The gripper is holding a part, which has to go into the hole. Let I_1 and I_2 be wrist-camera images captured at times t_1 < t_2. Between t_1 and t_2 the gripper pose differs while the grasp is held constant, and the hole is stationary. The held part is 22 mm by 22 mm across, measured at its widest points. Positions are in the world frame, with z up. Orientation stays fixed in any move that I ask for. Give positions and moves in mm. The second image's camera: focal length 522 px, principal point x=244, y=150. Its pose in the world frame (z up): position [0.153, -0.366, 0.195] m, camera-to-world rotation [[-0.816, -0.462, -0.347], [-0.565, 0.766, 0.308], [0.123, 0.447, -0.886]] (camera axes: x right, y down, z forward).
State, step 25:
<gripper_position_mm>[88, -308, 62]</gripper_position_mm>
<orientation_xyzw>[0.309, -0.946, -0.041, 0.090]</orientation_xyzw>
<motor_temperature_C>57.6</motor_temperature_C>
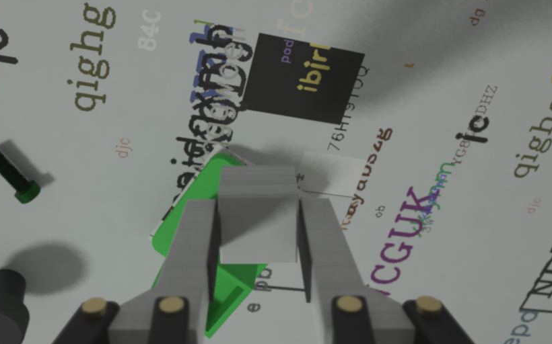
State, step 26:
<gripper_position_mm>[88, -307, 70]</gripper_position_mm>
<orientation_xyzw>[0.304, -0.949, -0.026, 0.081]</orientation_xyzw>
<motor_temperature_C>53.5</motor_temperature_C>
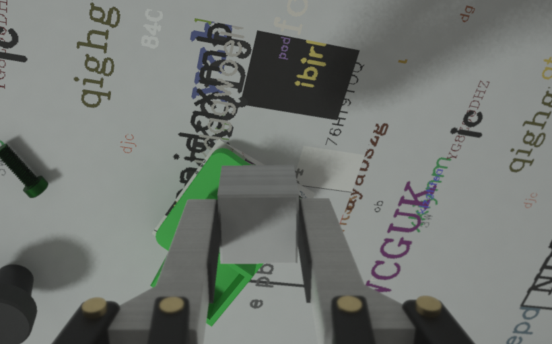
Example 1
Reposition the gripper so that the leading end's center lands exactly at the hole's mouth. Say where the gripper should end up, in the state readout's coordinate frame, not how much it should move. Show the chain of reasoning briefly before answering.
Now at [88, -307, 70]
Move by [-7, 43, -9]
x: 88 - 7 = 81
y: -307 + 43 = -264
z: 70 - 9 = 61
Final answer: [81, -264, 61]
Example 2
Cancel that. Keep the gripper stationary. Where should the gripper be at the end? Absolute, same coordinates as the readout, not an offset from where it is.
[88, -307, 70]
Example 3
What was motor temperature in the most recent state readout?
53.5 C
